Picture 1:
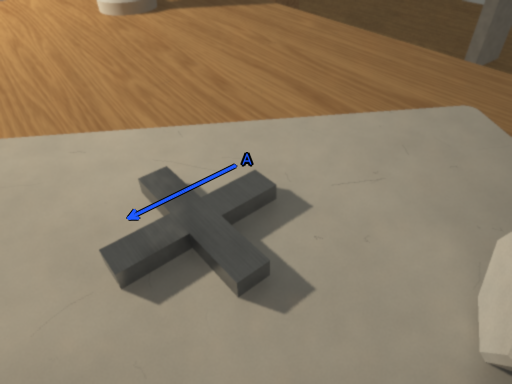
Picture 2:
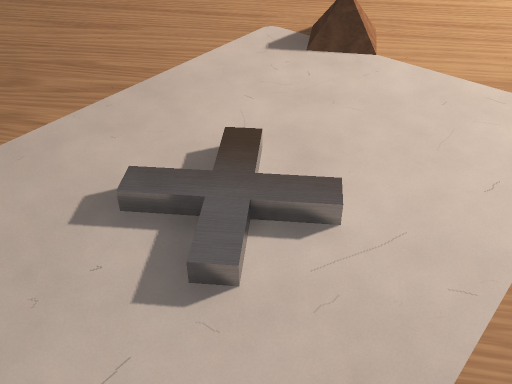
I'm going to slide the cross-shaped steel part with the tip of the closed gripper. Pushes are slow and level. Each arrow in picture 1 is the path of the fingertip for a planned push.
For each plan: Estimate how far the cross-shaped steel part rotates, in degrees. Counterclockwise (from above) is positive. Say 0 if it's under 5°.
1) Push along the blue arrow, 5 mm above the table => 44
